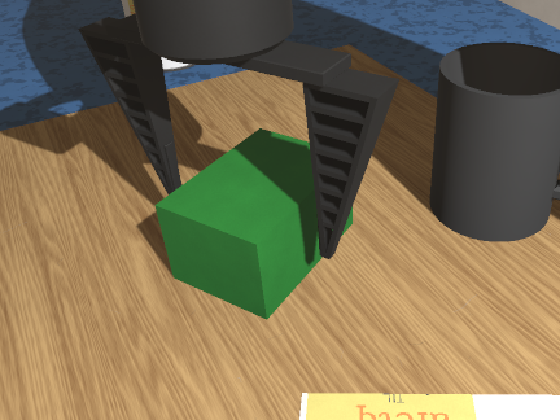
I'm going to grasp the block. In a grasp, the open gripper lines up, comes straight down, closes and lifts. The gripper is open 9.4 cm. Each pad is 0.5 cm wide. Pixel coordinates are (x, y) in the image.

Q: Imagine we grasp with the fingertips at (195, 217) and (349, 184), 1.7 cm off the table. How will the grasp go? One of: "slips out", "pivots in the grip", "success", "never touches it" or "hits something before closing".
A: slips out
